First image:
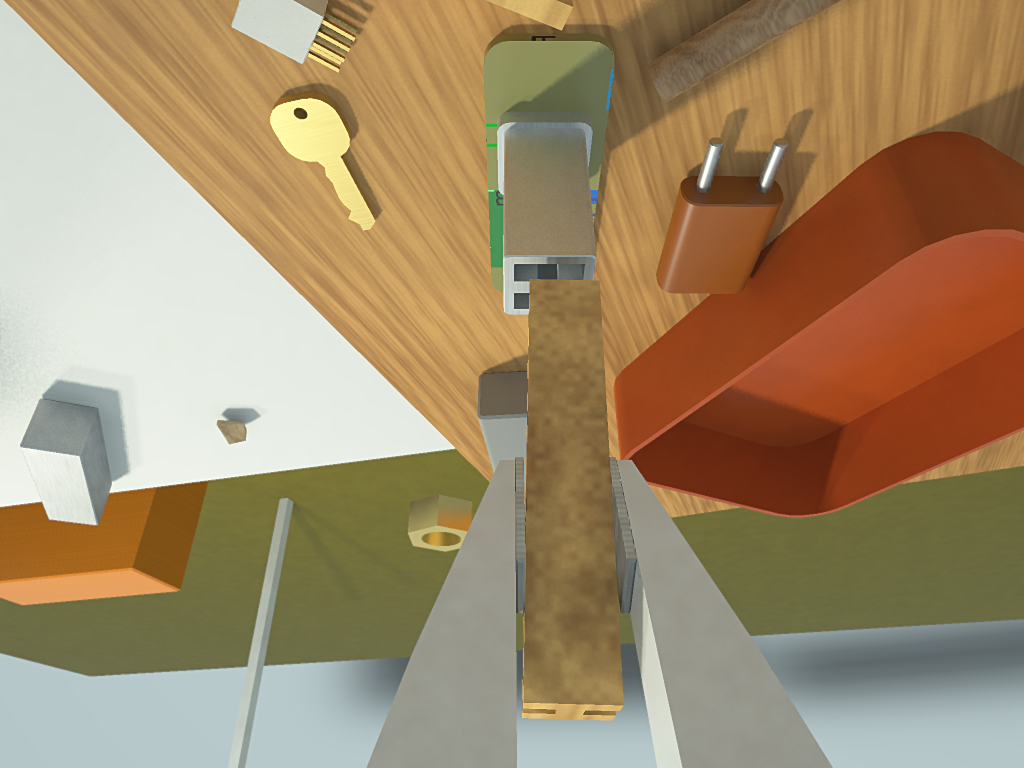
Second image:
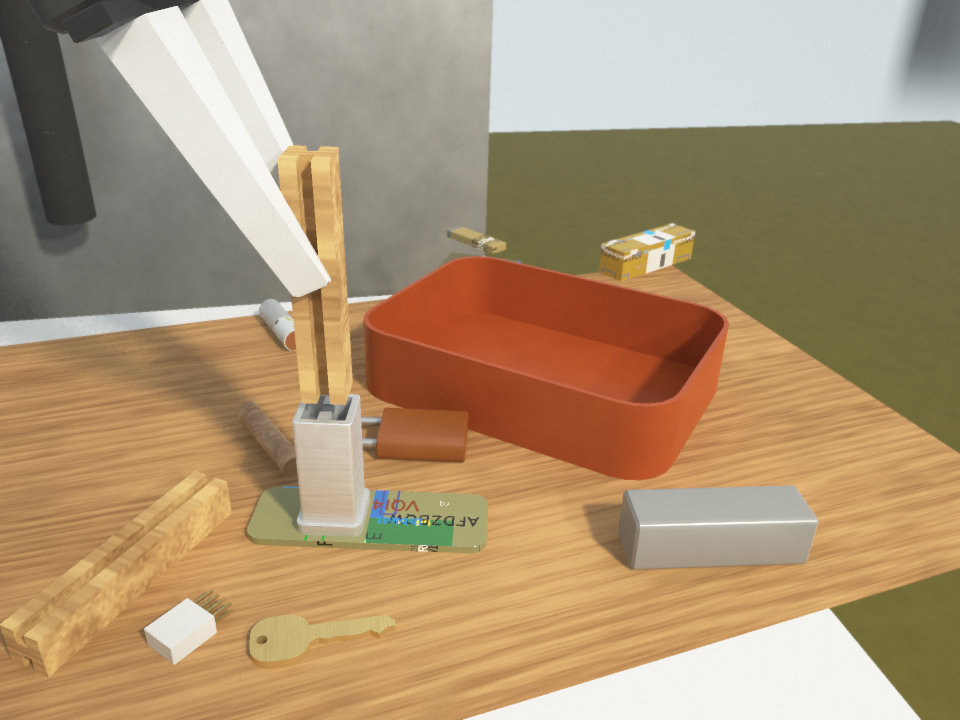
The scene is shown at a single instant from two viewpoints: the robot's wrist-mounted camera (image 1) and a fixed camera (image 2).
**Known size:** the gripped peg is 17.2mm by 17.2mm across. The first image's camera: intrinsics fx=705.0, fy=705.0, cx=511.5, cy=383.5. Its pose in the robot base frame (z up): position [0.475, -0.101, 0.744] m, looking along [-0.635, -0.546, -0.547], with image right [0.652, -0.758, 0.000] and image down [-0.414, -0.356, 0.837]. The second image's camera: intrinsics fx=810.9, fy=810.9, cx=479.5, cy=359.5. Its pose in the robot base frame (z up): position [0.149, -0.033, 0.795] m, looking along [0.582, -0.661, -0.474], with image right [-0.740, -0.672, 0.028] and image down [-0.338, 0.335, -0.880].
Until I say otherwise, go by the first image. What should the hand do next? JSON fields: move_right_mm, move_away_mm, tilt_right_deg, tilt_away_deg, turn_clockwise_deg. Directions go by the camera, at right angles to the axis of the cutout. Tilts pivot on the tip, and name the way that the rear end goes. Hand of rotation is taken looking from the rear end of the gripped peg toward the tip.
{"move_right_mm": -3.5, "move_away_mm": -0.2, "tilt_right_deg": 1, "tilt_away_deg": 0, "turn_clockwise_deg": 0}
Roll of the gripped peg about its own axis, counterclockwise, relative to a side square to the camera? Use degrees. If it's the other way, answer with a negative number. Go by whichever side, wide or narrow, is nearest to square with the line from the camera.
-4
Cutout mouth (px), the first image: (548, 287)
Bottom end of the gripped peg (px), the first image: (562, 302)
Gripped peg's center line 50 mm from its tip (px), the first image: (565, 480)
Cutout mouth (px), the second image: (327, 407)
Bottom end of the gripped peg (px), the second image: (327, 392)
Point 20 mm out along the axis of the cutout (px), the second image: (323, 363)
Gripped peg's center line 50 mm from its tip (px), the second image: (318, 277)
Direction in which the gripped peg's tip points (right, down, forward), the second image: [-0.02, 0.87, 0.50]
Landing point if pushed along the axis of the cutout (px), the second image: (328, 403)
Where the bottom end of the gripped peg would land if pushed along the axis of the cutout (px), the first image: (561, 287)
